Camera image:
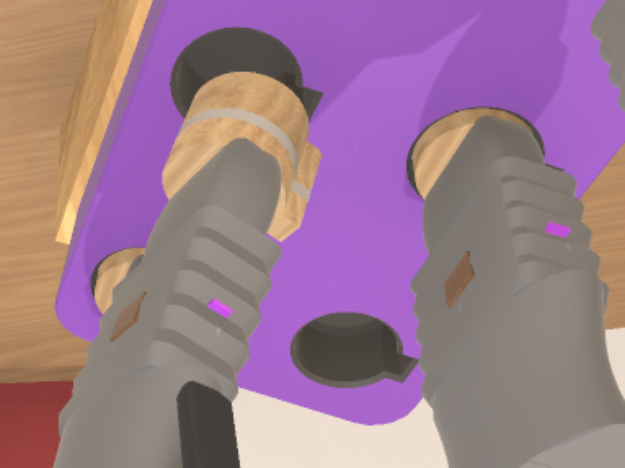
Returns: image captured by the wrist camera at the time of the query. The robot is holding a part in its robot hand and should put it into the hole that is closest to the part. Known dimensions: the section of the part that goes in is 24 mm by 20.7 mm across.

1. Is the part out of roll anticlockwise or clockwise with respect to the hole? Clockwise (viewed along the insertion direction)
clockwise

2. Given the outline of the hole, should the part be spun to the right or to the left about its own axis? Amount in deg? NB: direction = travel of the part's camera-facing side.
left, 14°

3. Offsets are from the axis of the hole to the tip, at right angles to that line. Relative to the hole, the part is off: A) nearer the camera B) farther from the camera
B

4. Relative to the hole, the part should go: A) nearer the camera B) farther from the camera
A

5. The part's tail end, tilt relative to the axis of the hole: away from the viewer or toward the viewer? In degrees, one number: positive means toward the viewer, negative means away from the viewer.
-8

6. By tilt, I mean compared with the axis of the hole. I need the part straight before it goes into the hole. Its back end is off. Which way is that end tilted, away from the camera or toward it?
Away from the camera.
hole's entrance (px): [235, 85]
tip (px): [250, 117]
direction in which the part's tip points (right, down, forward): [0.36, -0.74, 0.58]
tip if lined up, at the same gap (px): [233, 111]
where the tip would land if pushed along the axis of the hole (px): [252, 90]
